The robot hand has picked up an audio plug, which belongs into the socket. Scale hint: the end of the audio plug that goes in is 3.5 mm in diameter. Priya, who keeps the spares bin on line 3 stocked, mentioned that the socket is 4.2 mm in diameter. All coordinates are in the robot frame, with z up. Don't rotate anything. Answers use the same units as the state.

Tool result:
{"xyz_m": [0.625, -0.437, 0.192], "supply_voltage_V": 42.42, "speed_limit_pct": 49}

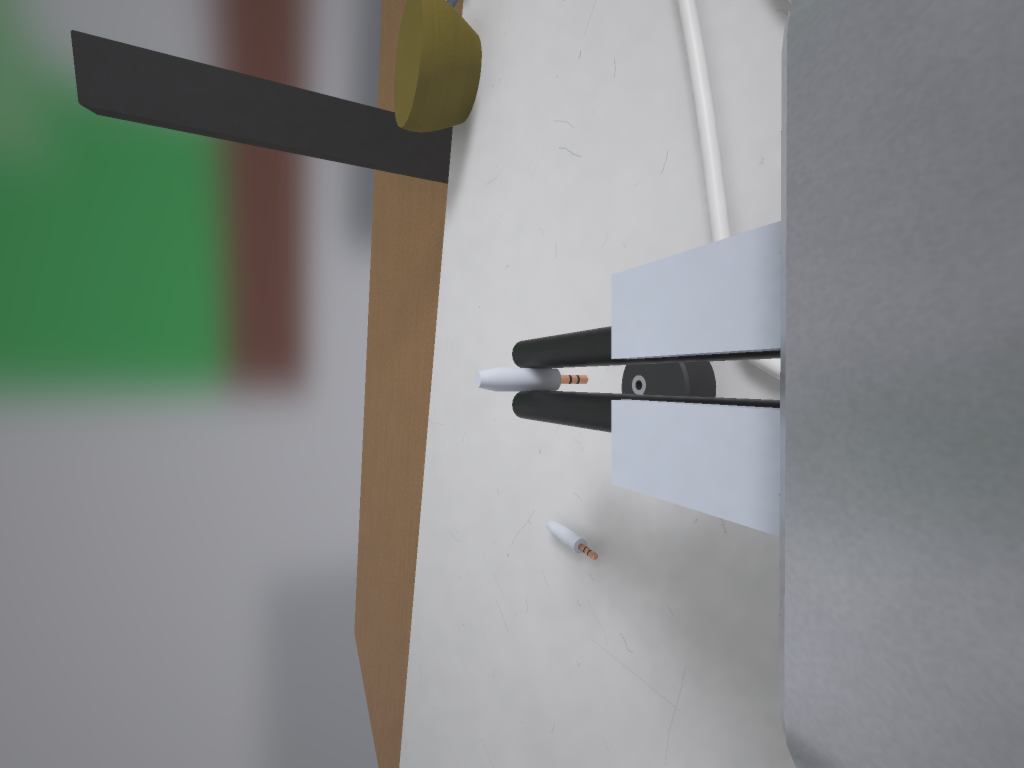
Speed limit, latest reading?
49%

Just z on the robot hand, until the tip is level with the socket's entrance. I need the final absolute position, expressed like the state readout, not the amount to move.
[0.625, -0.437, 0.164]
